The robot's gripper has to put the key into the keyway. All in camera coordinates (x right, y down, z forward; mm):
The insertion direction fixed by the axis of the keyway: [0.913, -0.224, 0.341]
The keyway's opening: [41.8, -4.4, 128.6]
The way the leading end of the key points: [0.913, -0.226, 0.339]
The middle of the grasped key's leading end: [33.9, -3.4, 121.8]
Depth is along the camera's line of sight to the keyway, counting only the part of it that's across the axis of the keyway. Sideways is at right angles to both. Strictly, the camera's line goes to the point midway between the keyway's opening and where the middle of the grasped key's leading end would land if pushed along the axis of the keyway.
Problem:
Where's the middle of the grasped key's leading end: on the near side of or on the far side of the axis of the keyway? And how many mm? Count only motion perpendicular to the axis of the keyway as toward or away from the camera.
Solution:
Near side, 3.8 mm

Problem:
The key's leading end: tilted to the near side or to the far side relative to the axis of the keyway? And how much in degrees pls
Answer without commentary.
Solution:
0 degrees

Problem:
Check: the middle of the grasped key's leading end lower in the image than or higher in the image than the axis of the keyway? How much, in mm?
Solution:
Higher, 0.6 mm
